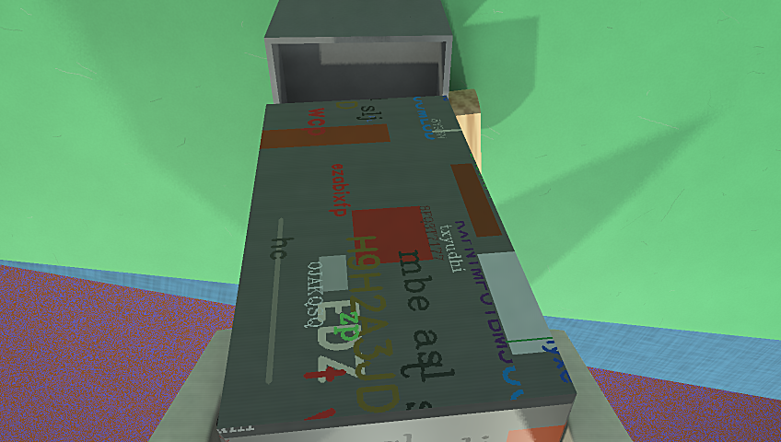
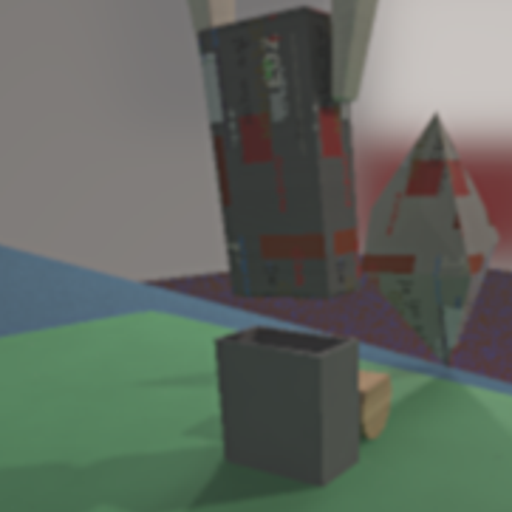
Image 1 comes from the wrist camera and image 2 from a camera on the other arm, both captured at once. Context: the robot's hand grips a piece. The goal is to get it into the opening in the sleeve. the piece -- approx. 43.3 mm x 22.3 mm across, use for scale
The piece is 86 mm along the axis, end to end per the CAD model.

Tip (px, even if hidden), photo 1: [359, 139]
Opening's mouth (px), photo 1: [360, 86]
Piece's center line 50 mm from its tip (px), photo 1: [376, 275]
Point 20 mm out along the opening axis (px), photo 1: [360, 121]
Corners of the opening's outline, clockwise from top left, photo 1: [271, 43], [446, 41], [440, 123], [282, 126]
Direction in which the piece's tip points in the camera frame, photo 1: [-0.11, -0.61, 0.78]
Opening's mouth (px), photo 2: [286, 338]
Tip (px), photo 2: [296, 292]
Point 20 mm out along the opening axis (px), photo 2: [284, 284]
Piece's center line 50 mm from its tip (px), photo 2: [282, 145]
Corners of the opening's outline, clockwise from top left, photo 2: [219, 338], [258, 325], [353, 339], [319, 354]
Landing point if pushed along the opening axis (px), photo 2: [298, 335]
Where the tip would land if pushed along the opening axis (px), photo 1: [359, 109]
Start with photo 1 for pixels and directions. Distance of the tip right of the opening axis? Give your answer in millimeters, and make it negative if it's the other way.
-0.2
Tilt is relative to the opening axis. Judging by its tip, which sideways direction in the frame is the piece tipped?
Left
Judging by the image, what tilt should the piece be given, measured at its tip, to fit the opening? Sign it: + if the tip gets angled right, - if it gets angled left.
4°
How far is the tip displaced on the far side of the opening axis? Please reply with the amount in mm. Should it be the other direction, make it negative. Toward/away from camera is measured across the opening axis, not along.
6.9
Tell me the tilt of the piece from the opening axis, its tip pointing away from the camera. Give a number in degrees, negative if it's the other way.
1
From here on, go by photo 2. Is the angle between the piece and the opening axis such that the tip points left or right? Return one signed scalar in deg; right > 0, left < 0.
4
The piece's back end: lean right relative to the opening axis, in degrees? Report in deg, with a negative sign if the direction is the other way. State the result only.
-4
